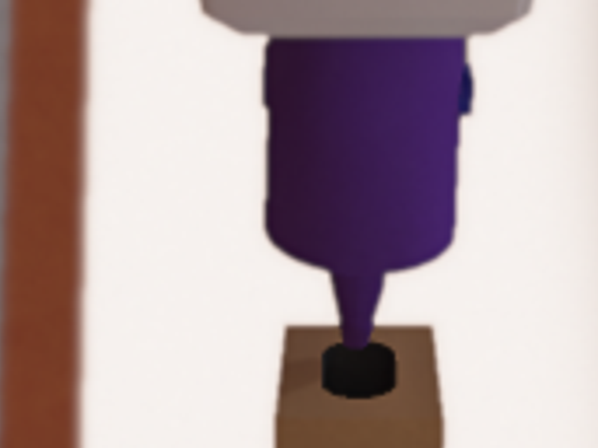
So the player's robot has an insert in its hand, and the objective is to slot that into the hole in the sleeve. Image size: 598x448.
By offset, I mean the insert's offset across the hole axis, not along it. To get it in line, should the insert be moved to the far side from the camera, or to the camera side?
To the camera side, 1 mm.
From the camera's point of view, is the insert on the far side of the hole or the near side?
The far side
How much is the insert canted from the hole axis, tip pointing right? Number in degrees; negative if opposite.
-2
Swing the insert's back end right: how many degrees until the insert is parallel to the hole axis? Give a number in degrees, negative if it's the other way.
-2
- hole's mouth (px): (359, 368)
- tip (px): (355, 337)
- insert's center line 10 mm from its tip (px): (362, 159)
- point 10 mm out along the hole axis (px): (359, 188)
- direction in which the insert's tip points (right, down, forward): [-0.04, 0.99, 0.12]
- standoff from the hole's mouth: 1 mm
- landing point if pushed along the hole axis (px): (355, 359)
